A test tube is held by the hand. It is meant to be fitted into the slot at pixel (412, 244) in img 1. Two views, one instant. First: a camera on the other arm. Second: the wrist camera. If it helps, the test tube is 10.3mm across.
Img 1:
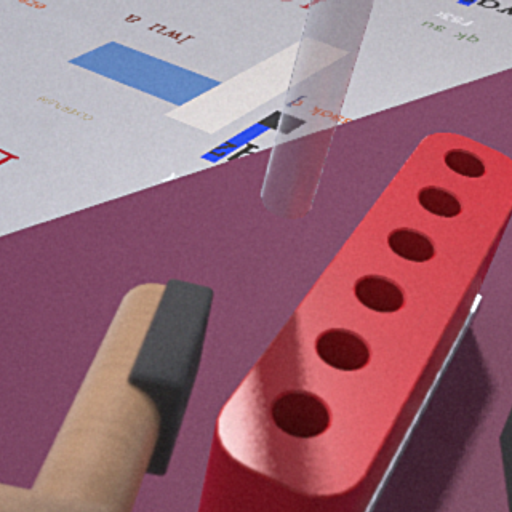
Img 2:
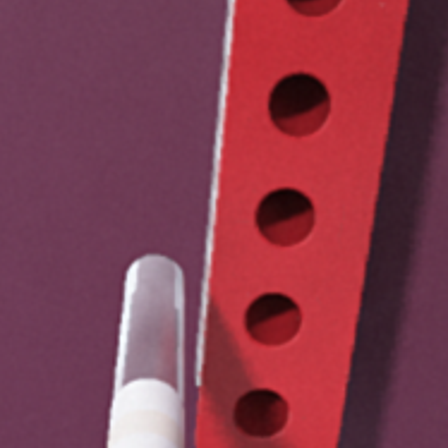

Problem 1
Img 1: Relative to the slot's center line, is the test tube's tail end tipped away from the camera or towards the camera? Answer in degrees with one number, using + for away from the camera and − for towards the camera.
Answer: 0

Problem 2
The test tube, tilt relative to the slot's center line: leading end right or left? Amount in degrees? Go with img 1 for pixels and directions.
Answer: Left, 2°

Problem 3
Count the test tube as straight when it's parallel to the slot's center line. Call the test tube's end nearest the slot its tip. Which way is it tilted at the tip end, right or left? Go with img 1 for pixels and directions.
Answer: left

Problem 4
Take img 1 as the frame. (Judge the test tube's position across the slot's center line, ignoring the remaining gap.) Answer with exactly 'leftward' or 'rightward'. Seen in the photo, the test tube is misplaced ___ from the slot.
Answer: leftward

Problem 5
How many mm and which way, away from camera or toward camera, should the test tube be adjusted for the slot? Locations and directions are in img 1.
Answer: 22.2 mm away from the camera.

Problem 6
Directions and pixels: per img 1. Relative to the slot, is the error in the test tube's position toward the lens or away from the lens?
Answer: Toward the lens
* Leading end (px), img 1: (285, 203)
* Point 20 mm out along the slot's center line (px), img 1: (436, 174)
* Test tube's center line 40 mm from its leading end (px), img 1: (335, 25)
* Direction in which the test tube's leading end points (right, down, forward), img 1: [-0.31, 0.64, 0.70]
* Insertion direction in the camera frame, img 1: [-0.27, 0.66, 0.70]
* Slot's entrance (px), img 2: (299, 106)
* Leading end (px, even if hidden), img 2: (155, 281)
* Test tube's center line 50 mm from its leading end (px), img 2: (148, 406)
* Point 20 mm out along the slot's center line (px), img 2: (303, 137)
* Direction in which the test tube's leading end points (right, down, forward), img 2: [-0.01, -0.55, 0.84]
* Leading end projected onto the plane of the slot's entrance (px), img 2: (161, 247)
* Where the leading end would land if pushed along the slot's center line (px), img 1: (270, 268)
